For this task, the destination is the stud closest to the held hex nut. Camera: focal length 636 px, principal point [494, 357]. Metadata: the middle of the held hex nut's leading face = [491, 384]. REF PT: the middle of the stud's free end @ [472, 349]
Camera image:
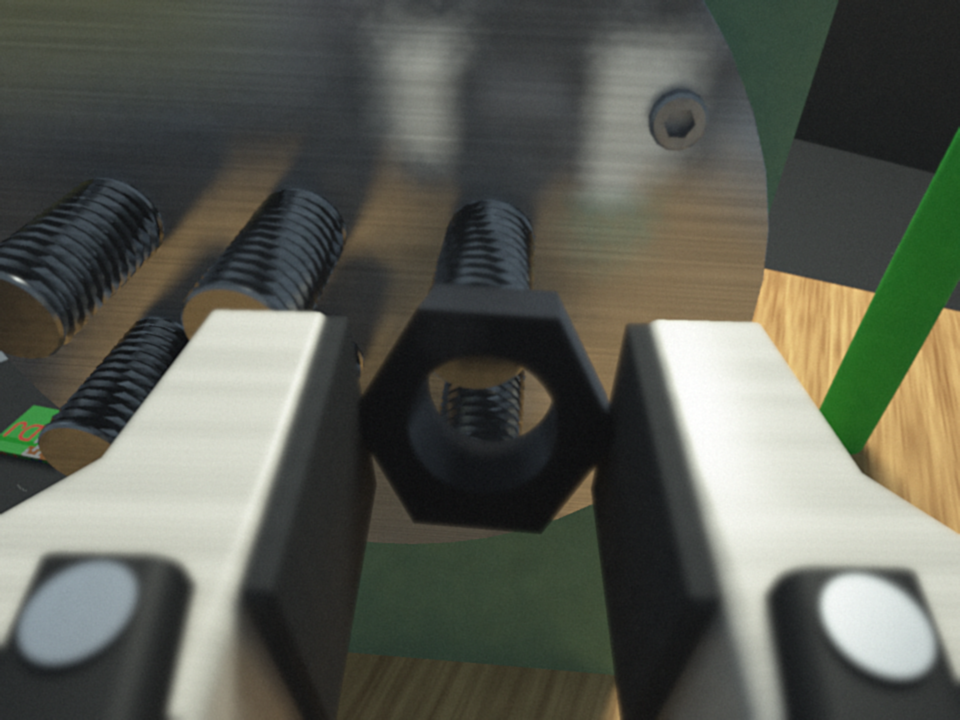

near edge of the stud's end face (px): [478, 303]
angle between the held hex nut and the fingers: 25°
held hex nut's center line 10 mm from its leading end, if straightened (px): [482, 461]
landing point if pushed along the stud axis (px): [494, 354]

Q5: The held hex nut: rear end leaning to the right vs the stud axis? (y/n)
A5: no

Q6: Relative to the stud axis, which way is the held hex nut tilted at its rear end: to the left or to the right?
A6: left

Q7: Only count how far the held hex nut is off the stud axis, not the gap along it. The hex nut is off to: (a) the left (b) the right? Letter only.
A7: b

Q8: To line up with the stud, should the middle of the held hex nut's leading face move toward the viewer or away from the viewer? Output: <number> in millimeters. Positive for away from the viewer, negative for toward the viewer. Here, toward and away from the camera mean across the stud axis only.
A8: -0.3

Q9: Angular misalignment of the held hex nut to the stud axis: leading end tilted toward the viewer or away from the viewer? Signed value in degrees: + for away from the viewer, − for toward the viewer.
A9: 21
